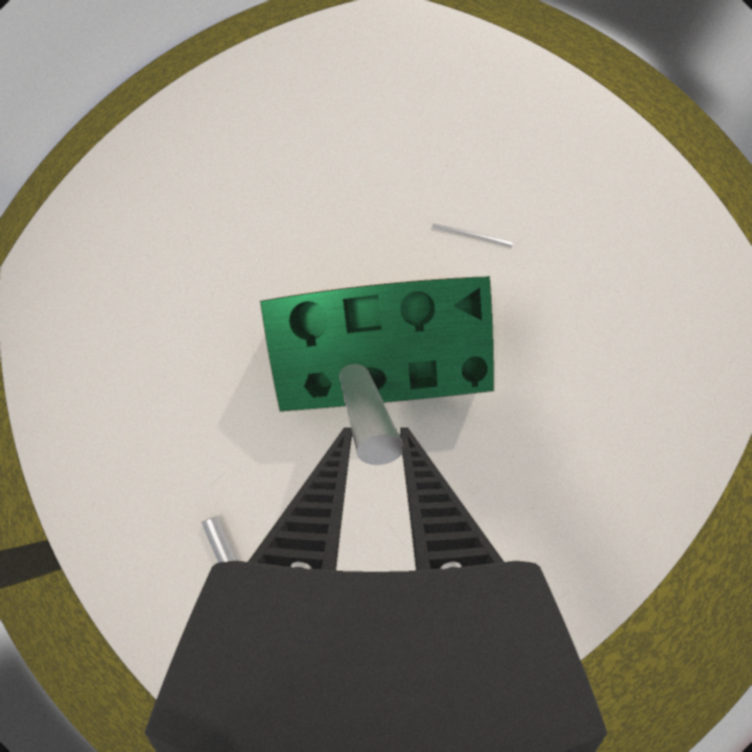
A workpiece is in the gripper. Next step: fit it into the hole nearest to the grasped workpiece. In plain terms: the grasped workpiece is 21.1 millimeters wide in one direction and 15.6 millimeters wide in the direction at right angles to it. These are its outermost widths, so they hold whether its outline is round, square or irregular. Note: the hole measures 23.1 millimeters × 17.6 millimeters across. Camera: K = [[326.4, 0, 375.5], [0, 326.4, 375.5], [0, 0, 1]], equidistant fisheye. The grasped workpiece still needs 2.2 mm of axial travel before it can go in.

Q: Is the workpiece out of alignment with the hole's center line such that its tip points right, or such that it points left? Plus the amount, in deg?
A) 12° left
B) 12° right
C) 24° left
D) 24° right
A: A

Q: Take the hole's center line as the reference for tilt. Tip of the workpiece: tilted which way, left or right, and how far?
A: 12° to the left

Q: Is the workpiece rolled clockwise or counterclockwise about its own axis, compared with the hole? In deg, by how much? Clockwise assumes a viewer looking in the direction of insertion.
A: 6° clockwise

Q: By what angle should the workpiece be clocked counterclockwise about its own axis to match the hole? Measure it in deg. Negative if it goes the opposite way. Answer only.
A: 6

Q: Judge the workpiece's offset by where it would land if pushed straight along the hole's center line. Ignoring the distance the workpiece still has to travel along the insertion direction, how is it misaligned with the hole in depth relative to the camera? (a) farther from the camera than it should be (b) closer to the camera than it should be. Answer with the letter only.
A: b

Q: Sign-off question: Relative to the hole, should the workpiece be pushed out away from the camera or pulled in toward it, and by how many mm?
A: Out away from the camera, 2 mm

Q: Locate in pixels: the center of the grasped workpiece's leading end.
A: (353,374)

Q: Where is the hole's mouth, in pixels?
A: (369,380)

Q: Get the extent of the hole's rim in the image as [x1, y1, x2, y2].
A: [354, 368, 385, 391]

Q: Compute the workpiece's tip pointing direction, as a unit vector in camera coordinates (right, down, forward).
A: [-0.17, -0.32, 0.93]

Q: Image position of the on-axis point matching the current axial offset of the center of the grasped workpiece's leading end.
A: (369,381)

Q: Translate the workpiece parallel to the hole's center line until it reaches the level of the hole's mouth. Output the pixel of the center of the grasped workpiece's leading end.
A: (354,373)

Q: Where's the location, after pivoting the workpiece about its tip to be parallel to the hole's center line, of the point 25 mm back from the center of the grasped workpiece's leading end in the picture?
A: (350,385)
